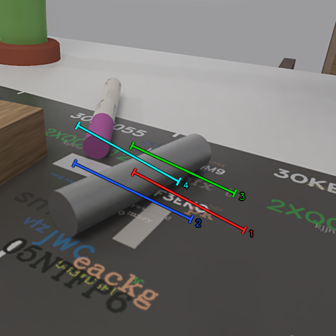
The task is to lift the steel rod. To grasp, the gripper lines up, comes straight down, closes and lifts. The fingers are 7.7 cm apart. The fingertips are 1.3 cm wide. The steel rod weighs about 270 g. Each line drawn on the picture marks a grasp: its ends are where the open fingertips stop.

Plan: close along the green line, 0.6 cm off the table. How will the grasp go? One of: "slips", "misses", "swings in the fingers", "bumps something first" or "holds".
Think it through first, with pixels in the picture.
Open fingertips: (132, 145) and (234, 193)
Way in: clear.
The fingers overlap it by 1.6 cm from their tips.
Width at the pads: 2.1 cm
Once gripped, the pads press on it head-on.
Weight: about 270 g
Center of mass: (140, 176), 3.2 cm horizontally from the middle of where it's gripped
The pads can hold that.
Answer: holds
